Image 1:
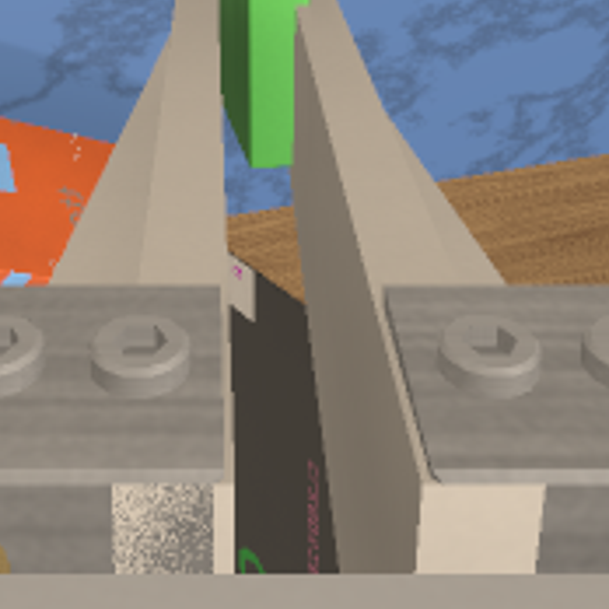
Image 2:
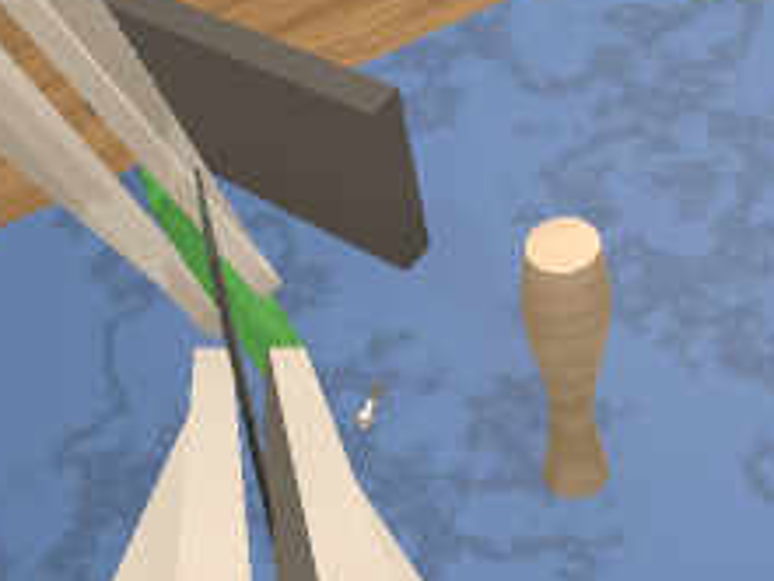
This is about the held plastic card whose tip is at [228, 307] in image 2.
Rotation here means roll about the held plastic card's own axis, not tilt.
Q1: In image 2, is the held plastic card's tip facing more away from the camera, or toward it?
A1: away
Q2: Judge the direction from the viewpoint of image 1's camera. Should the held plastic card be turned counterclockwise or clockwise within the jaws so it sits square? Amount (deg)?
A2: 13° counterclockwise
